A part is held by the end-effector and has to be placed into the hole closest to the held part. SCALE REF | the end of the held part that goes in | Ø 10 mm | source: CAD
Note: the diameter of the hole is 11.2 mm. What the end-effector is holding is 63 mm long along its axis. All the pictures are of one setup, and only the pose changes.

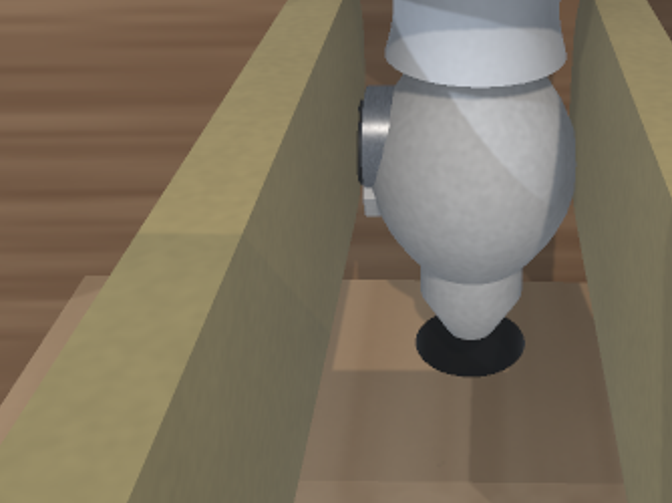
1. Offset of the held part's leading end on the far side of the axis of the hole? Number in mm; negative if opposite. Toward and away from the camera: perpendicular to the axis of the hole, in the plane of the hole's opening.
0
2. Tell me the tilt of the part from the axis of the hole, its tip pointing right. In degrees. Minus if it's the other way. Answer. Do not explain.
0
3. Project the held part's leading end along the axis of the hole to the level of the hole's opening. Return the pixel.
[470, 340]

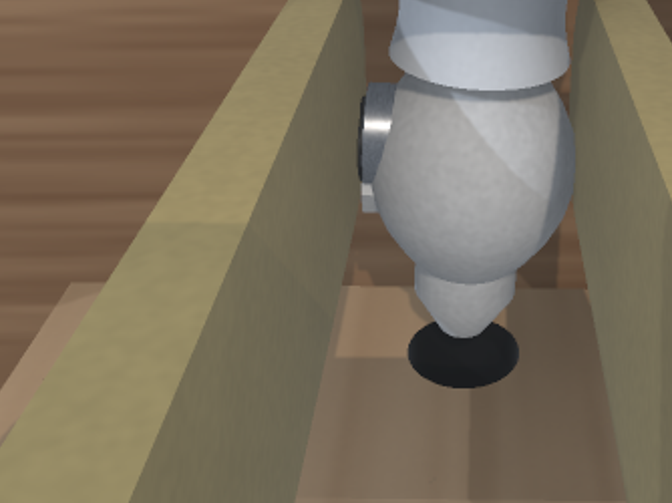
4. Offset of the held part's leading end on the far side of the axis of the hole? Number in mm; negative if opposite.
3
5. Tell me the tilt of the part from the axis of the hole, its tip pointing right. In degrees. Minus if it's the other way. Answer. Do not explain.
-2
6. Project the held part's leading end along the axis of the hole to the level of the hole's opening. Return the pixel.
[462, 334]

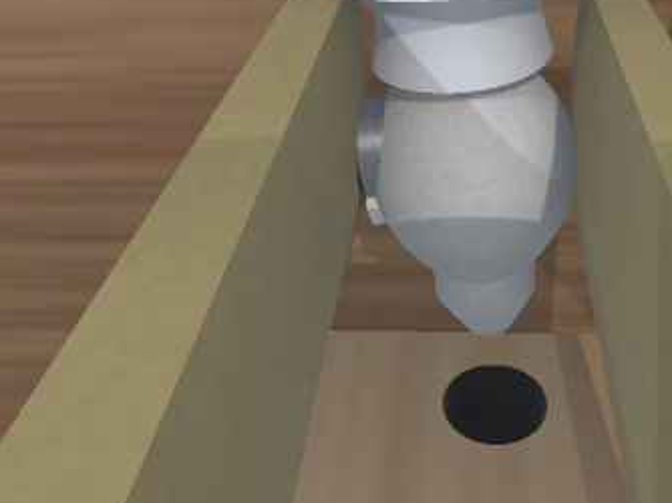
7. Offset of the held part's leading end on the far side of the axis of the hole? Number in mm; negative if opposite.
1
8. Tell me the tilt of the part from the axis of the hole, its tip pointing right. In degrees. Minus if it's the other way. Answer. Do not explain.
6
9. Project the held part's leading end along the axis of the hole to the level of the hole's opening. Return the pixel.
[487, 393]

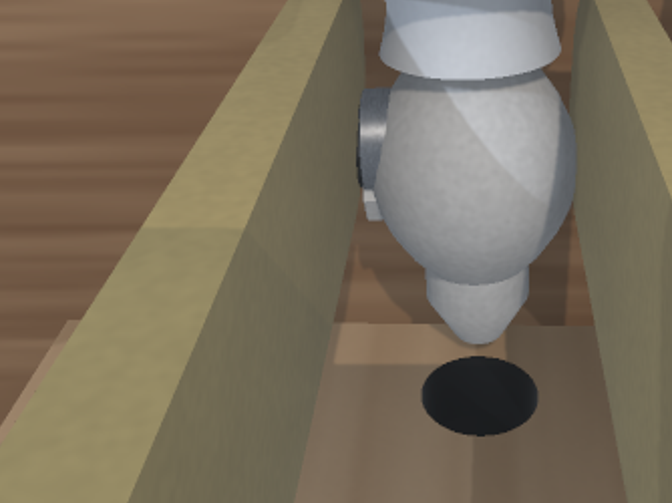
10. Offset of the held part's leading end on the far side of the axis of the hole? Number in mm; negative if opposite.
6
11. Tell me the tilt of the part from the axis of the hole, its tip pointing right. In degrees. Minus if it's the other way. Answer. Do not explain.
3
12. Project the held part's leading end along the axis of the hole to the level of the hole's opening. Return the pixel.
[478, 351]

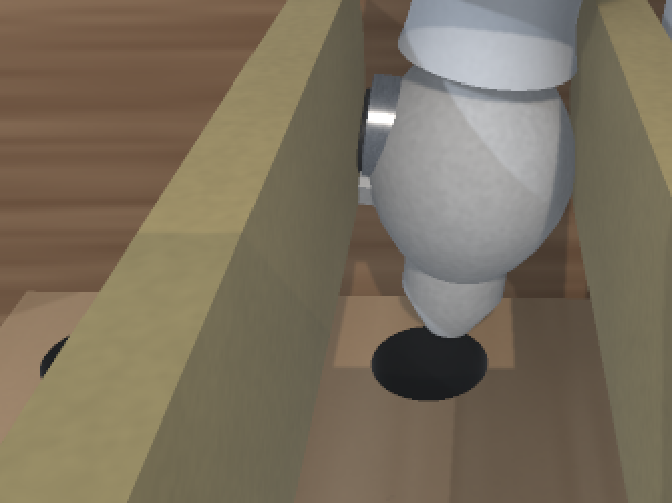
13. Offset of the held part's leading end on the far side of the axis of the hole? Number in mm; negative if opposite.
6
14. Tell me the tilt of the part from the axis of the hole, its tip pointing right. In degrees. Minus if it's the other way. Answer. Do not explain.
-7
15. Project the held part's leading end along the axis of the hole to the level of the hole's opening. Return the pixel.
[447, 326]

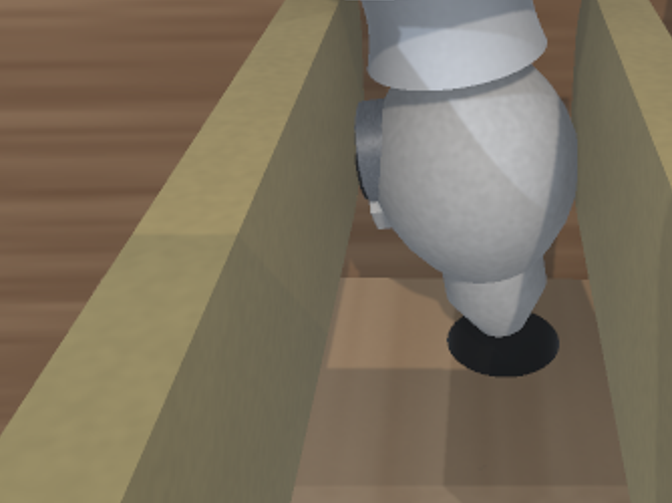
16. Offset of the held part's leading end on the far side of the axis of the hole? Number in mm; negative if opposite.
2
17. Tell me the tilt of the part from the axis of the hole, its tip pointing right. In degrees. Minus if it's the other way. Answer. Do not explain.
10
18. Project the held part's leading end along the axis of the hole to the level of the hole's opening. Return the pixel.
[502, 326]

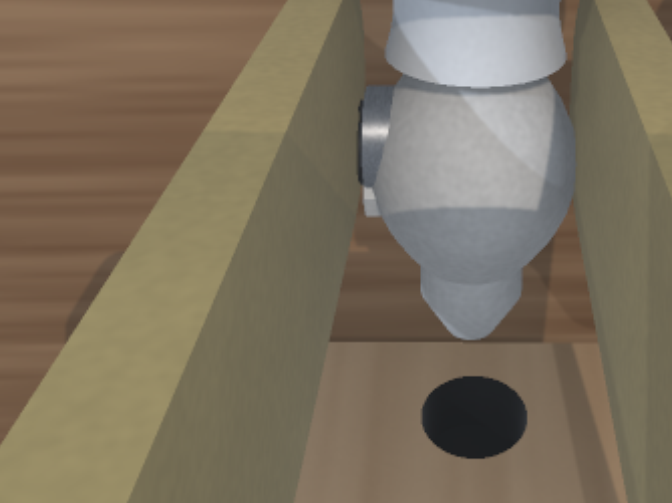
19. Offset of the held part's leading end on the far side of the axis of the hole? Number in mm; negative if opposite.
2
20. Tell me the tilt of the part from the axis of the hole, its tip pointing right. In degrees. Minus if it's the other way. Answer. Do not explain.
0
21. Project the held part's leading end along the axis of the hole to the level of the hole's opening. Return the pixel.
[468, 400]

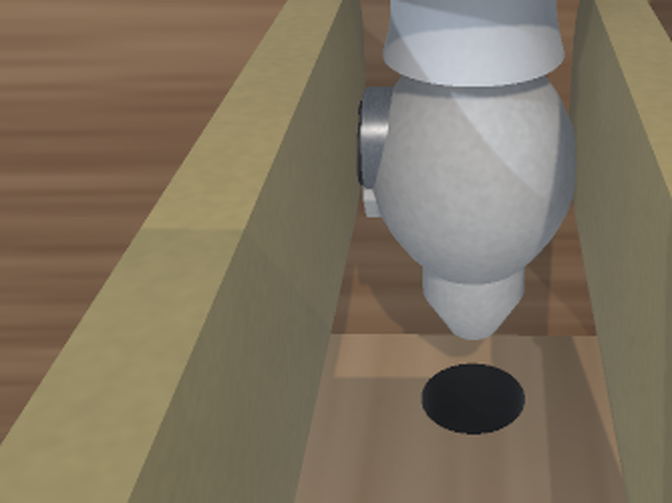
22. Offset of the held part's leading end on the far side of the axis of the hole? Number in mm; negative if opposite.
-2
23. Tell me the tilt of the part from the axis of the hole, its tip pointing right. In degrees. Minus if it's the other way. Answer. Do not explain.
1
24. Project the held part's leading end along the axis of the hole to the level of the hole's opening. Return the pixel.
[472, 408]
